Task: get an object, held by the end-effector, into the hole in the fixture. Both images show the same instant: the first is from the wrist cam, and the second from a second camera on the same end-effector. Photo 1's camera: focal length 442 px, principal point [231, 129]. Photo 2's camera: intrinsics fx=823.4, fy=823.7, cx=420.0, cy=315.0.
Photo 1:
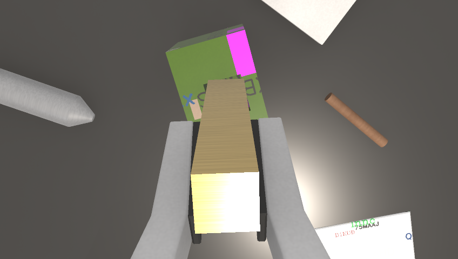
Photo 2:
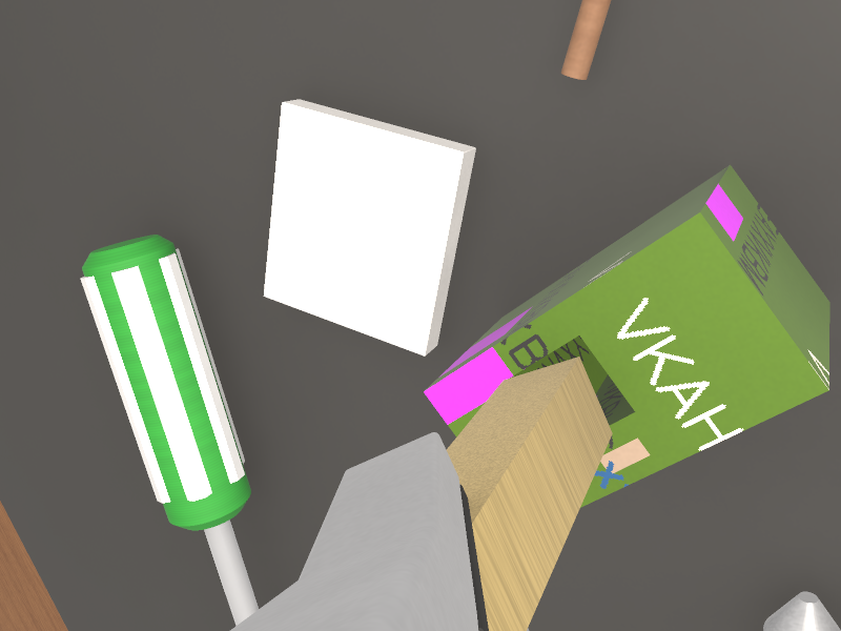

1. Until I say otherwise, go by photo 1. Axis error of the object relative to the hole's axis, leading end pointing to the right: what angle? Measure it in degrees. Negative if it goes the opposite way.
-1
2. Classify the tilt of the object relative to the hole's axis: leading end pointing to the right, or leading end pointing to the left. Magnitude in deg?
Left, 1°
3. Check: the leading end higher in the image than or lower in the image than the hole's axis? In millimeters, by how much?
Higher, 1.2 mm
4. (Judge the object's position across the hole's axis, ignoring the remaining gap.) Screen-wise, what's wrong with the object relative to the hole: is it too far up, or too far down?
It's too far up on the screen.
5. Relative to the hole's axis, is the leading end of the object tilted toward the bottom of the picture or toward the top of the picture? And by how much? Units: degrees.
Up, 3°
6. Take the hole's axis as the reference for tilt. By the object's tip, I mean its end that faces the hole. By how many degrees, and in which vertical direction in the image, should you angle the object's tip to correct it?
3° down
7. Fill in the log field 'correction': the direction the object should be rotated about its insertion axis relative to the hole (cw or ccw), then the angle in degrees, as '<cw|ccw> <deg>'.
ccw 14
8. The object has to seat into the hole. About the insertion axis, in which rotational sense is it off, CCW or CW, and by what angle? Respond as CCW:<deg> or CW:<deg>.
CW:14
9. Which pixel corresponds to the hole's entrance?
[227, 97]
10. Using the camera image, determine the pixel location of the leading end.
[226, 96]
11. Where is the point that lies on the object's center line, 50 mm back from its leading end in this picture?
[226, 144]
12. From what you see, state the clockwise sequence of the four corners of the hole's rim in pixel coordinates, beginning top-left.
[203, 84], [240, 74], [250, 110], [214, 120]
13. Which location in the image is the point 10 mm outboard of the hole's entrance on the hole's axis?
[226, 103]
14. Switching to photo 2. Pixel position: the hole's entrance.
[570, 394]
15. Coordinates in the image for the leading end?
[557, 406]
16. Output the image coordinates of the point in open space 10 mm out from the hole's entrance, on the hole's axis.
[552, 421]
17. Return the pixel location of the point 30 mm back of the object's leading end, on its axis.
[498, 501]
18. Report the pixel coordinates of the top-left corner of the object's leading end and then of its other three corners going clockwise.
[503, 380], [579, 356], [612, 433], [535, 453]
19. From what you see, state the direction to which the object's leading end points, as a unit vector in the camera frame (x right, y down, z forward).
[0.39, -0.30, 0.87]
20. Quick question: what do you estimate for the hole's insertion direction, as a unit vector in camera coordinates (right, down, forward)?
[0.42, -0.32, 0.85]
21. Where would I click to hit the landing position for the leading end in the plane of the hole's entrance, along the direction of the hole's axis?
[563, 397]
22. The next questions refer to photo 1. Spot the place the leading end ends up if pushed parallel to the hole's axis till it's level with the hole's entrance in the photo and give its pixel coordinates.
[226, 94]
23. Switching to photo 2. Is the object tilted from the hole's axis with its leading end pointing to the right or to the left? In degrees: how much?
Left, 2°
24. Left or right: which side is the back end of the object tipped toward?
Right
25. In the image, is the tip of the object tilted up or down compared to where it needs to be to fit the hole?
down
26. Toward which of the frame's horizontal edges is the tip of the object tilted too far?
Toward the bottom edge
